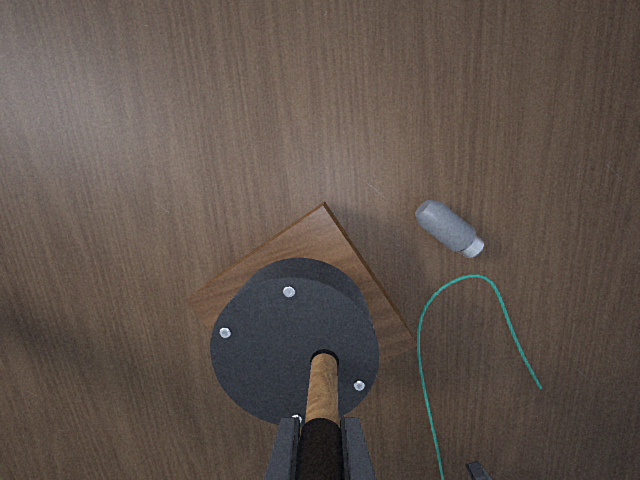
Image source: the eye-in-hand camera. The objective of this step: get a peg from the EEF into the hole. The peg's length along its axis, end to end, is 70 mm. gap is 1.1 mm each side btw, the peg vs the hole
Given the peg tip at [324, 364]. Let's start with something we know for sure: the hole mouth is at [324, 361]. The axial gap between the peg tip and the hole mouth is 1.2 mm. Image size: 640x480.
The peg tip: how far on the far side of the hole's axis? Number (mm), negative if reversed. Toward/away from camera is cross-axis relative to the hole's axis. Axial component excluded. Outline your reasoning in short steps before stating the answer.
Tip at [324, 364], hole at [324, 361]
Gap along the axis ≈ 1.2 mm
Pushed straight in, it lands at [324, 363]
Its miss has a component of 1.4 px away from the camera
Scale that way ≈ 1.53 px/mm
Offset = 1.4 / 1.53 = 0.9 mm
Final answer: 0.9
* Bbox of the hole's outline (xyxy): [310, 349, 339, 374]
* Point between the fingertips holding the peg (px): [320, 422]
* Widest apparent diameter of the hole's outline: 29 px
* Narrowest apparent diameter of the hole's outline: 25 px
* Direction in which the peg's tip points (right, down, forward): [0.04, -0.21, 0.98]
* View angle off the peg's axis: 38 deg
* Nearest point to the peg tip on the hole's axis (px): [324, 363]
